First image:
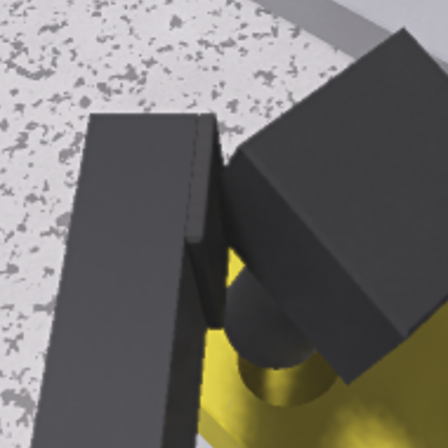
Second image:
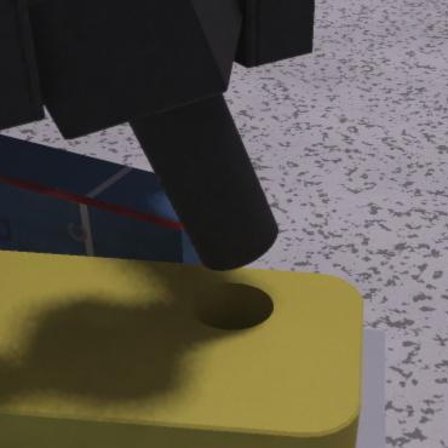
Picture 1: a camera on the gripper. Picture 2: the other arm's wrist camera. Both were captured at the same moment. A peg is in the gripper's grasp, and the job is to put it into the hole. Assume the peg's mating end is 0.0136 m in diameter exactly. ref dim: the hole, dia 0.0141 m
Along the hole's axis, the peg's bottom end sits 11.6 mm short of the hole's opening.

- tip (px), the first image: (273, 316)
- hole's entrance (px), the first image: (290, 356)
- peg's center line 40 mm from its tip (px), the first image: (384, 194)
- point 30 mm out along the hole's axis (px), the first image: (274, 241)
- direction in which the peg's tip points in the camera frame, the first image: [-0.34, 0.45, 0.82]
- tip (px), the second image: (238, 242)
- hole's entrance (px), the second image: (232, 305)
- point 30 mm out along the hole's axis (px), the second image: (229, 130)
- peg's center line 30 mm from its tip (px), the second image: (156, 66)
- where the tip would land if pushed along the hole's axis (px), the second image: (239, 303)
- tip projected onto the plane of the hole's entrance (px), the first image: (279, 356)
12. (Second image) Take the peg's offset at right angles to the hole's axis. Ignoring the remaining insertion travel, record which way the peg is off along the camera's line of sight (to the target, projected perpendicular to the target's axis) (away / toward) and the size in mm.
Away, 0.8 mm
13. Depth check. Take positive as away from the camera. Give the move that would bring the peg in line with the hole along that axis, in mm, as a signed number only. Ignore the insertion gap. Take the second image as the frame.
-0.8
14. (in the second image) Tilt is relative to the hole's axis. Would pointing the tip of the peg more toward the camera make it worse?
No
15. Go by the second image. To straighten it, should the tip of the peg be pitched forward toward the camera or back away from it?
The tip should be pitched forward toward the camera.
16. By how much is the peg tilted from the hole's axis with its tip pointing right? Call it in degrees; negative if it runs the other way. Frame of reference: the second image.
+21
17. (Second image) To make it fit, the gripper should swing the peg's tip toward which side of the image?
Left
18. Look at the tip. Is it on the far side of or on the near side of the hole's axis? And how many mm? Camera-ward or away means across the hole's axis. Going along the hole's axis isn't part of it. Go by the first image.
far side, 0.3 mm
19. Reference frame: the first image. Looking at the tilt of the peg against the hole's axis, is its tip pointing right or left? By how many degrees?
left, 18°
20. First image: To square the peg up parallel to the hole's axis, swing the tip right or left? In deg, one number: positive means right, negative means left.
+18
